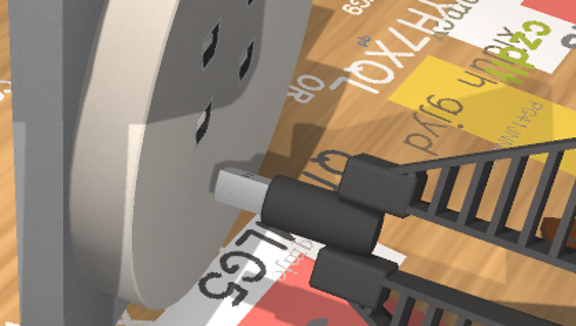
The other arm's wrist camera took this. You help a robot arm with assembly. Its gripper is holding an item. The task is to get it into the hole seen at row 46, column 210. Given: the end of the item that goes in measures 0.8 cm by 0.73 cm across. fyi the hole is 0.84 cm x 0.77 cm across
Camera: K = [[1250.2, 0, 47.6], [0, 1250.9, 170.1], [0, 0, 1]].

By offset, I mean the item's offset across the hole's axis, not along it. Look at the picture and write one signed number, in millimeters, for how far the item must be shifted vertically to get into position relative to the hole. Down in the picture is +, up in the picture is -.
-28 mm
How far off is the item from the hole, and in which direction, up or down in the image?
28 mm down
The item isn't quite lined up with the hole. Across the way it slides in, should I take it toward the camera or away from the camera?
toward
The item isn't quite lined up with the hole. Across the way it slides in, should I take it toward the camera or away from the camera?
toward
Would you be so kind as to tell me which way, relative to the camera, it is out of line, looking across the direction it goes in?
Away from the camera
